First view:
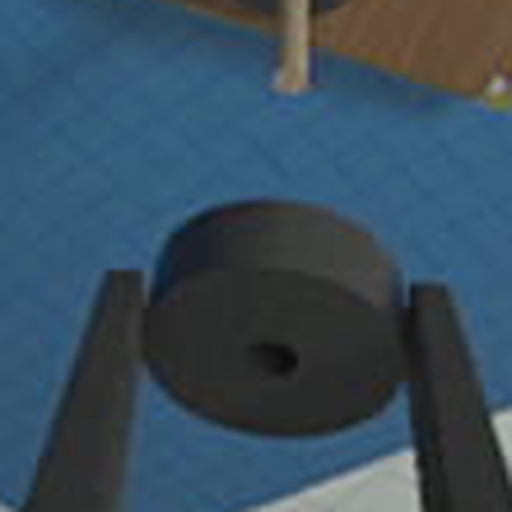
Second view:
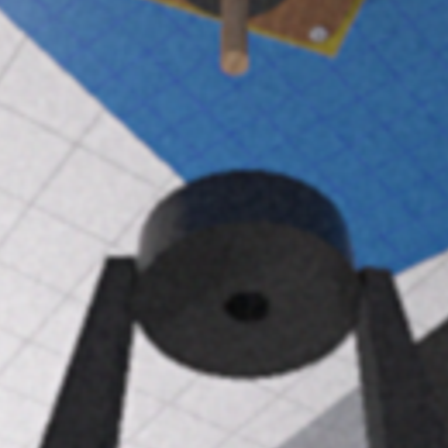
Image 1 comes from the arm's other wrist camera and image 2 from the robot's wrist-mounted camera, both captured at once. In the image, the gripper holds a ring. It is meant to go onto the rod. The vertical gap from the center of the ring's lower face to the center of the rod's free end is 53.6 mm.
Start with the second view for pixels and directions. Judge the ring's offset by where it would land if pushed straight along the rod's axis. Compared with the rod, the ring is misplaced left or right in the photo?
Right
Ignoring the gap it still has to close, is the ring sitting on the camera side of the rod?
No
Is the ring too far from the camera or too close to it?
Too far from the camera, by 2 mm.
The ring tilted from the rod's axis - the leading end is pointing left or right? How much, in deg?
Left, 3°
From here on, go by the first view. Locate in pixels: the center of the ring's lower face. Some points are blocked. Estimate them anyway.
(276, 288)
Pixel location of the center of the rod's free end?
(291, 80)
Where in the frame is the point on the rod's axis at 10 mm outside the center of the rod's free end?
(291, 113)
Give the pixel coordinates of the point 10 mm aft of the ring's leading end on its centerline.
(272, 344)
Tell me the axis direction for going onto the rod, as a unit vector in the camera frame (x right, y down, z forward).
[0.09, -0.57, 0.82]
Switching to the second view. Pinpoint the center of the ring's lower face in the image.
(243, 249)
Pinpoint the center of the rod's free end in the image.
(234, 63)
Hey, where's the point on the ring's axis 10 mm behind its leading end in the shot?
(246, 294)
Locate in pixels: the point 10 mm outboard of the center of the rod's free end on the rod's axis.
(234, 89)
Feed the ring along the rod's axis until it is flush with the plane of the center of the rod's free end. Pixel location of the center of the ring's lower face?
(242, 71)
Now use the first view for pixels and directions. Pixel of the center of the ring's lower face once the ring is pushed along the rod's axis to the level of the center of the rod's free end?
(281, 70)
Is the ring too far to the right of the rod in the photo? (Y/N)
N
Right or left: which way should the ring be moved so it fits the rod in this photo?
right
